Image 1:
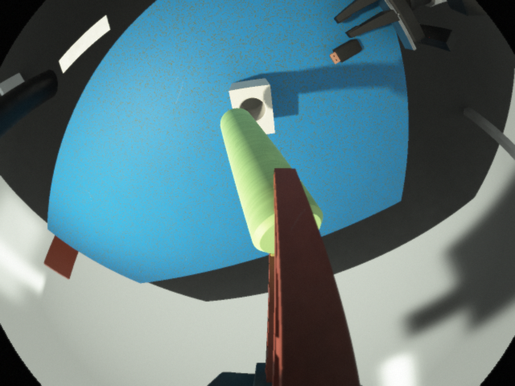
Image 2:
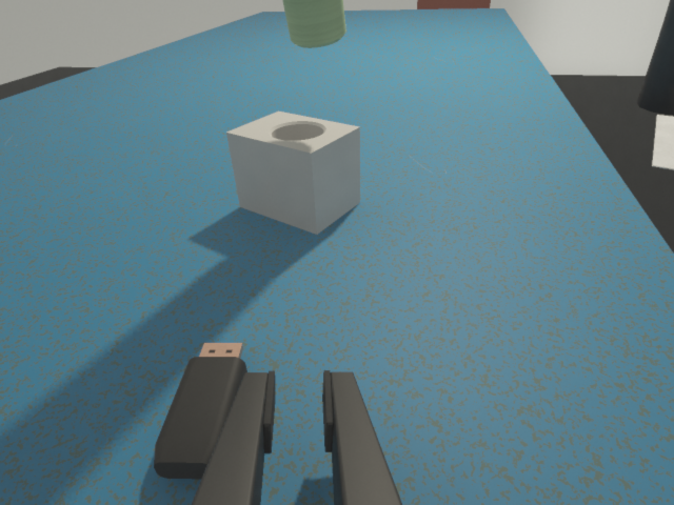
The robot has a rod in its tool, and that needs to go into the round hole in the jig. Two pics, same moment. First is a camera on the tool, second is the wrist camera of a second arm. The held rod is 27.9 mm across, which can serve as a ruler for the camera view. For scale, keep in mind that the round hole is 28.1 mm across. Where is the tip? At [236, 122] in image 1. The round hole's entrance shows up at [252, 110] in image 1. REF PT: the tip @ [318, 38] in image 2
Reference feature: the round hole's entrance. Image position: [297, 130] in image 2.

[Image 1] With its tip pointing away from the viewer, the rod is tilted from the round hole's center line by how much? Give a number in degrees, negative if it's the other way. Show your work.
If it were straight, the rod would be seen about 23° from end-on
It's seen about 21° from end-on
Its back end leans 23 - 21 = 2° toward the viewer, so its tip points away from the viewer
Answer: 2

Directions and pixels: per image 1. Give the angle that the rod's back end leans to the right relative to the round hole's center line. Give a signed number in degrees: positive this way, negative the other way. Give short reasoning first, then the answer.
Tip at [236, 122]
50 mm back along its center line: [249, 148]
If it were straight, that would be at [233, 153]
The difference has a component of 15.4 px to the right
At about 1.59 px/mm, that's 15.4 / 1.59 = 9.7 mm
Its back end leans asin(9.7 / 50) = 11° that way, so its tip points to the left
Answer: 11

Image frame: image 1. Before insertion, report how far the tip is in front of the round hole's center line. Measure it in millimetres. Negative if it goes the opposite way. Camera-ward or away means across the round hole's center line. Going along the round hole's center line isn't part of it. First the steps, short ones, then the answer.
Image 1: tip at [236, 122], round hole at [252, 110]
Image 2: tip at [318, 38], round hole at [297, 130]
Let g be the gap along the axis, d the offset away from image 1's camera, and s the offset to the right in image 1
s ≈ -15.9 mm
In image 1 it looks 8.7 mm out along the axis: 0.33 g + 0.94 d + 0.11 s = 8.7
In image 2 it looks 42.8 mm out along the axis: 0.95 g + 0.24 d - 0.21 s = 42.8
Solving: g = 42.5 mm, d = -3.8 mm
Answer: 3.8
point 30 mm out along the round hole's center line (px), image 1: [254, 120]
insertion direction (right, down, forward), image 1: [-0.08, -0.72, 0.69]
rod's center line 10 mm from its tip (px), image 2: [315, 16]
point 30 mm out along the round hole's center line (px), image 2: [292, 70]
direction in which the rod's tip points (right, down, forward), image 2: [0.13, 0.70, 0.70]
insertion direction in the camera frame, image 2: [0.04, 0.82, 0.57]
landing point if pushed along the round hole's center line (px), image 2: [323, 123]
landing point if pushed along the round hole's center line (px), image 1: [237, 107]

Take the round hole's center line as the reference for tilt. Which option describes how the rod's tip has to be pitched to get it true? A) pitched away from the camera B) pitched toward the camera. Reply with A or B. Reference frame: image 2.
B

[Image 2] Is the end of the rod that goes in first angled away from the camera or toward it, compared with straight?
away
